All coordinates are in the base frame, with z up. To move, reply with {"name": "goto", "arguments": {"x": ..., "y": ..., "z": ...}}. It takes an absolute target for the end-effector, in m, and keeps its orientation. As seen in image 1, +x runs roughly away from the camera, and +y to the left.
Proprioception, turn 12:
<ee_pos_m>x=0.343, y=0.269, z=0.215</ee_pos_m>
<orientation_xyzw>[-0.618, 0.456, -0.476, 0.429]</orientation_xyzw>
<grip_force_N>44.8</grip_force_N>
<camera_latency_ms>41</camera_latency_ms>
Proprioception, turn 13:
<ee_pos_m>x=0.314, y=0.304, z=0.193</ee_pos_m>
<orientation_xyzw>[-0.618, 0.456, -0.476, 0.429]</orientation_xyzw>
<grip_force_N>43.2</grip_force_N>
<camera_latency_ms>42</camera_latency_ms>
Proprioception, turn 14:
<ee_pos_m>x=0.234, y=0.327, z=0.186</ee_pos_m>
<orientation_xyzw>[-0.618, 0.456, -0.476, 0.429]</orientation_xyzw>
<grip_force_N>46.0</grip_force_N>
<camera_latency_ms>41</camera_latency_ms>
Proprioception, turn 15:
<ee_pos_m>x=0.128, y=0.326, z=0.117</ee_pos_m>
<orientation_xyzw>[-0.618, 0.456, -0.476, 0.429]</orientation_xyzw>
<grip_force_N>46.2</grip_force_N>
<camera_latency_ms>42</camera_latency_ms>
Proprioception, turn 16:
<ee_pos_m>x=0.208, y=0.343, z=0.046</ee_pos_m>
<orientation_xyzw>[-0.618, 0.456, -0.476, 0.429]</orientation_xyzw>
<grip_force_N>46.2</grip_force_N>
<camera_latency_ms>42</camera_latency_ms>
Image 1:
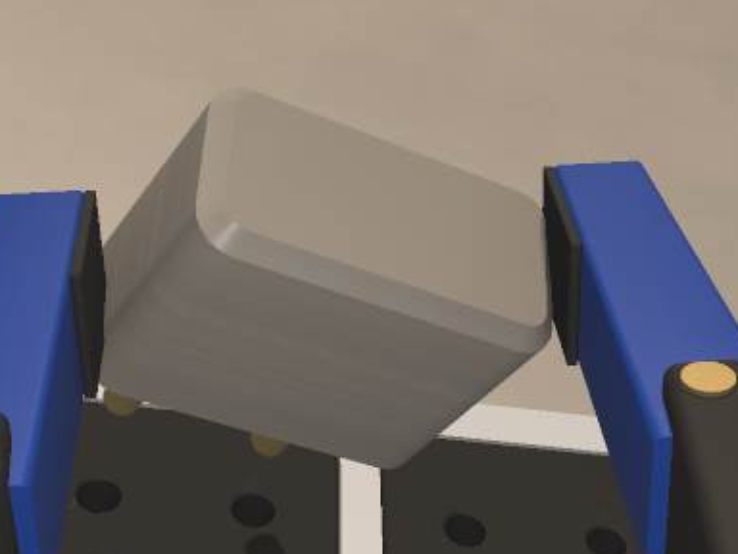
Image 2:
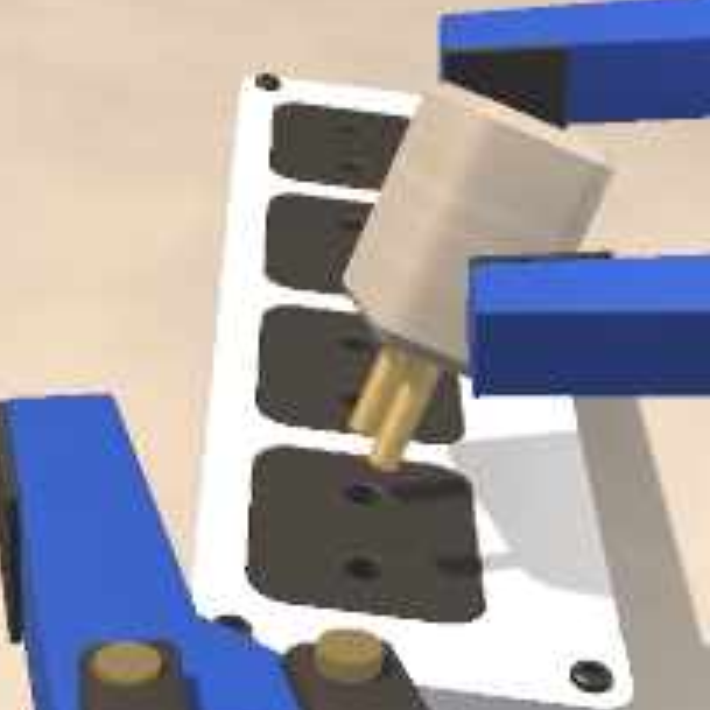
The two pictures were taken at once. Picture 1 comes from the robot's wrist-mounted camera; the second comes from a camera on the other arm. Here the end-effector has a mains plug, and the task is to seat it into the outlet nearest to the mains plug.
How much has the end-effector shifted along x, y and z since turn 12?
x=-0.135, y=0.074, z=-0.169
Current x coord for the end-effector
0.208
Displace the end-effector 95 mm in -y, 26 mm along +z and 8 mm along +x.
{"name": "goto", "arguments": {"x": 0.216, "y": 0.248, "z": 0.072}}
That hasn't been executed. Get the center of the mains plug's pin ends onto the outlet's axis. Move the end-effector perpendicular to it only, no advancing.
{"name": "goto", "arguments": {"x": 0.207, "y": 0.343, "z": 0.046}}
